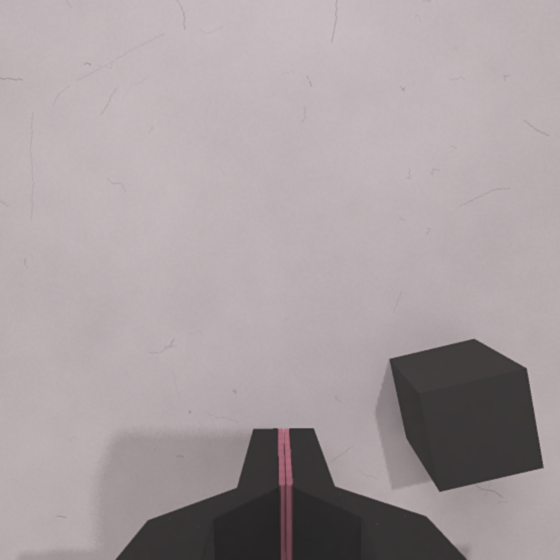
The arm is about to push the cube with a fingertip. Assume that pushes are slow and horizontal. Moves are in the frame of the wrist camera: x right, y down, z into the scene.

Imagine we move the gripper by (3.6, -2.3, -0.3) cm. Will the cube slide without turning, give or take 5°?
No.
